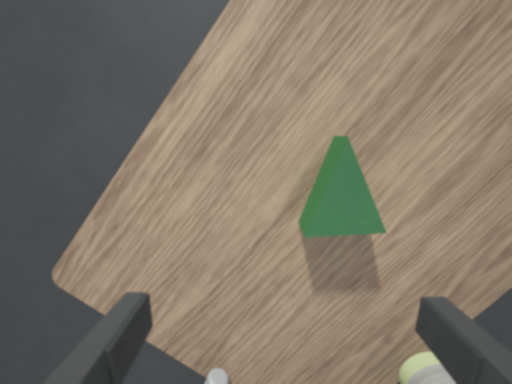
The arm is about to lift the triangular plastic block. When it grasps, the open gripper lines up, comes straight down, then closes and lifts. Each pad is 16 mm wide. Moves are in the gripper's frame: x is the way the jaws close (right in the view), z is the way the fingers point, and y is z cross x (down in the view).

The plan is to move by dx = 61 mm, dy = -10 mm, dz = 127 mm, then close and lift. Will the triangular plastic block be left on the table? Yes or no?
No
